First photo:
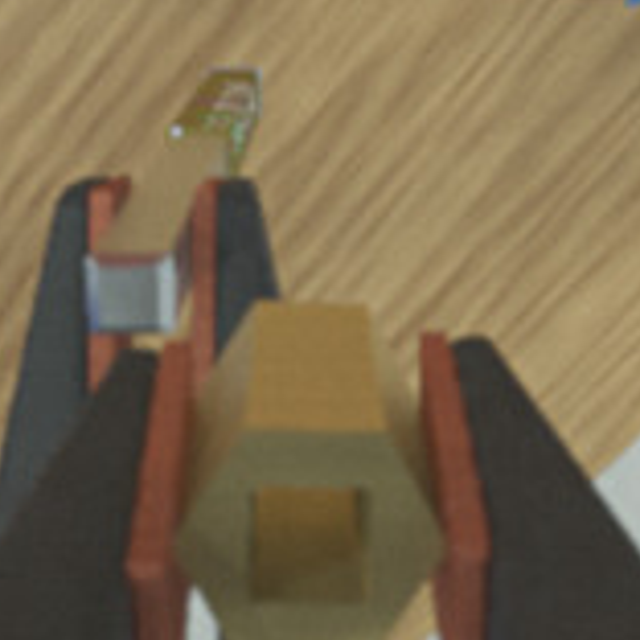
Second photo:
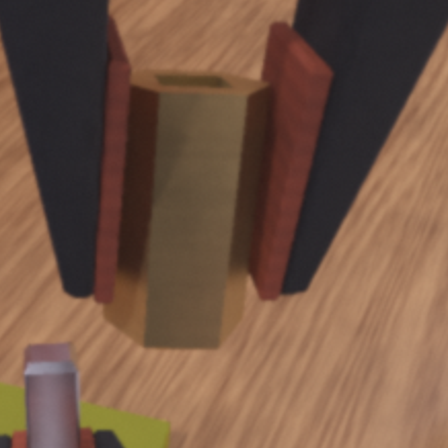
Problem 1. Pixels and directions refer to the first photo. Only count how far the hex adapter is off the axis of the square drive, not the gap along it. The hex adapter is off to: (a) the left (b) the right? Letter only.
b
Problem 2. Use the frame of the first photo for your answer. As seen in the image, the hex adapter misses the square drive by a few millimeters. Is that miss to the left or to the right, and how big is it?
To the right, 14.3 mm
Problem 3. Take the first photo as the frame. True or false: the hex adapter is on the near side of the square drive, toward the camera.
False
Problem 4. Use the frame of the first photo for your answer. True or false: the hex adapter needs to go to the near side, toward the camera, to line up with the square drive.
True
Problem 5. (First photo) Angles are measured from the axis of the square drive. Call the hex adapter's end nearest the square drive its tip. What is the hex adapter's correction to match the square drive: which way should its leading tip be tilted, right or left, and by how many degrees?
Right, 1.7 degrees
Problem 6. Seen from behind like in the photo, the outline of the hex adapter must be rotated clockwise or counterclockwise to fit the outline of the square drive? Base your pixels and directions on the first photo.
counterclockwise
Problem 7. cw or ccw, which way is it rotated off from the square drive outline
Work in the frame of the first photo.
cw
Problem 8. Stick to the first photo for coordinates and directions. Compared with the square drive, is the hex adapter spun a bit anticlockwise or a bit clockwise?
clockwise
